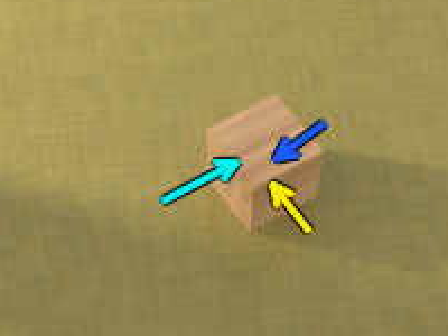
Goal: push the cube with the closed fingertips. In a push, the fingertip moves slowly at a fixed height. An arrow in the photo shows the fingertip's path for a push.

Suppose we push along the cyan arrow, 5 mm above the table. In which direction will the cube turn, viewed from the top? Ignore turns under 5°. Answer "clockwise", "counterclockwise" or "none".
clockwise

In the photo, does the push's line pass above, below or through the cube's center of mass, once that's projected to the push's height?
Above it

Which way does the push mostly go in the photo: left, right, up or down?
right
